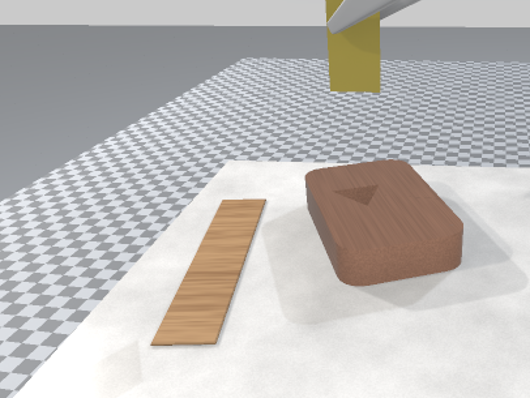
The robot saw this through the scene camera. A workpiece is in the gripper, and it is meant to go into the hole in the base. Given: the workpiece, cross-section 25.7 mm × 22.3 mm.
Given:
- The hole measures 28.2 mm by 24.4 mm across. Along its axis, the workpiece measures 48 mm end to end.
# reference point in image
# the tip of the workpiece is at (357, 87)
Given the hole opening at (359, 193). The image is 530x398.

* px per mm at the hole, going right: 1.8
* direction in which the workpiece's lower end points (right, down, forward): [0.02, 0.87, 0.49]
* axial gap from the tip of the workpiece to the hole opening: 59.7 mm
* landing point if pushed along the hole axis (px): (361, 193)
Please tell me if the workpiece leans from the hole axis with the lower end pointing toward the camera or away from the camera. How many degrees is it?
away, 0.4°
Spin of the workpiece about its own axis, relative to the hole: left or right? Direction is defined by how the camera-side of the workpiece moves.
right
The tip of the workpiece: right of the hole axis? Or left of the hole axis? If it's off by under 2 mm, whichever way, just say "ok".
ok
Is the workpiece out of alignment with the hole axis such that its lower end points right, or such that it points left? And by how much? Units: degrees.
left, 0.4°
